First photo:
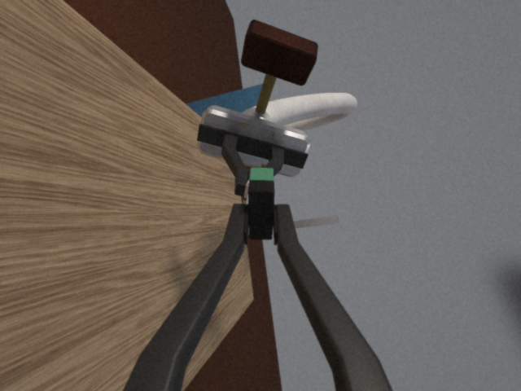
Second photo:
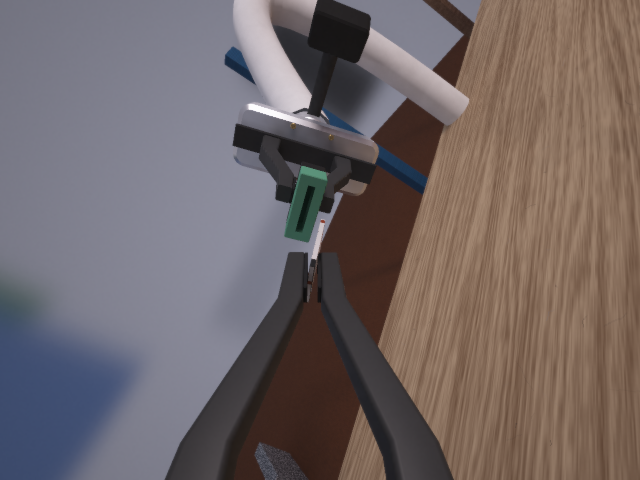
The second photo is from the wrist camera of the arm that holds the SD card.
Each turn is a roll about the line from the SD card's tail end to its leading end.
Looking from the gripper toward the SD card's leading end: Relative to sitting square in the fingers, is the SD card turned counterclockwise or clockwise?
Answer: Clockwise

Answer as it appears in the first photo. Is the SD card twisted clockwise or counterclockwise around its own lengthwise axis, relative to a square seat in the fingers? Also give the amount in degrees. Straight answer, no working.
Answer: 6° counterclockwise
